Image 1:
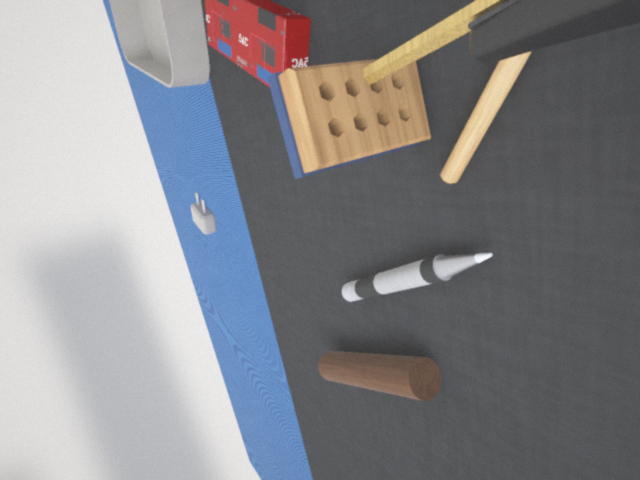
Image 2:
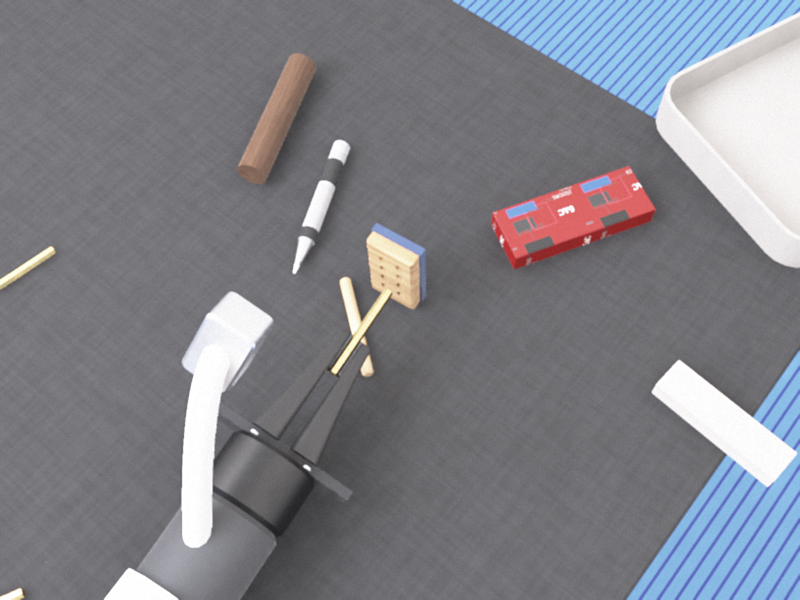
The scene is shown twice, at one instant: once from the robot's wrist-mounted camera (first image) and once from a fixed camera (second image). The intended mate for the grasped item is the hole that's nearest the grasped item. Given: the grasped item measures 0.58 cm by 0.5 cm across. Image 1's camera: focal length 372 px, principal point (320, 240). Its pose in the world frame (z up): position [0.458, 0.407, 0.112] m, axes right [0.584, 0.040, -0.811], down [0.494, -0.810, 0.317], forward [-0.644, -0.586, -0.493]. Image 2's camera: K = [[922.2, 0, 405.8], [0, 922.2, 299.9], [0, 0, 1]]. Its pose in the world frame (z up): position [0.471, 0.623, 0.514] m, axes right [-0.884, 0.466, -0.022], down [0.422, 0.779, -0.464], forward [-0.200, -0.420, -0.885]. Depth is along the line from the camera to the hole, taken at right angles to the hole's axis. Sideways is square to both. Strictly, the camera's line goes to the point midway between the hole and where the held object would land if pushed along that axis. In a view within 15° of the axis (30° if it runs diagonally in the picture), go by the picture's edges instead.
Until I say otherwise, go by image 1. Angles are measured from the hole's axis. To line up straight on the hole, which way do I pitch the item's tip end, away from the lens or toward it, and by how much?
Away from the lens, 2°
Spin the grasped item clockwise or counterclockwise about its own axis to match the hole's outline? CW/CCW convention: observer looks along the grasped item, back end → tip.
counterclockwise
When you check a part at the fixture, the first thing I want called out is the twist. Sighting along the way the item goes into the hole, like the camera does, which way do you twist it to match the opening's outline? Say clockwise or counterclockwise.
counterclockwise
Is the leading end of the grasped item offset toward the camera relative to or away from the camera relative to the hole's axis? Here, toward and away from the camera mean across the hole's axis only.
toward
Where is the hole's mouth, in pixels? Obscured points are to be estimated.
(352, 87)
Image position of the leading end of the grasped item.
(369, 75)
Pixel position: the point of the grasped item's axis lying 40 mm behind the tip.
(488, 7)
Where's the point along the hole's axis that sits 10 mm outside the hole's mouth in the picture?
(371, 77)
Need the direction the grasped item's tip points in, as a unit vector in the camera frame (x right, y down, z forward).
[-0.54, 0.00, 0.84]
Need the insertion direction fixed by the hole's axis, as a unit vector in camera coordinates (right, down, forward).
[-0.53, -0.03, 0.85]
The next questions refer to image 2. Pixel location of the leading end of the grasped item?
(389, 290)
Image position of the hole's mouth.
(399, 278)
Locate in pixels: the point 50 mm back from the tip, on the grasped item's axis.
(343, 357)
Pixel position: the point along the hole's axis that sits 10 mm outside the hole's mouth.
(391, 290)
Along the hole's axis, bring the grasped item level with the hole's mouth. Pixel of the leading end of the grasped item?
(399, 275)
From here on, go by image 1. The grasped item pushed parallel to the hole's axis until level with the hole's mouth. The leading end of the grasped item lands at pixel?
(346, 88)
